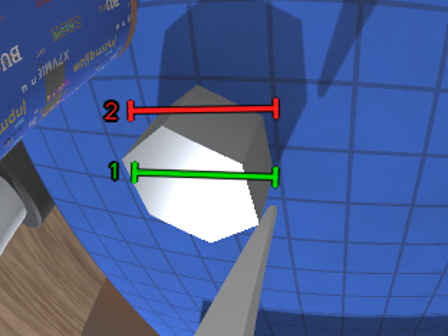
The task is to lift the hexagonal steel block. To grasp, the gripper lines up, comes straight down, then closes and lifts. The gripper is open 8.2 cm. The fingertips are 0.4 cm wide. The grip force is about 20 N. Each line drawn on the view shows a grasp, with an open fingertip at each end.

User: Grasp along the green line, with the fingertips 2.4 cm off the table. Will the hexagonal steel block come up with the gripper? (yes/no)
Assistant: yes
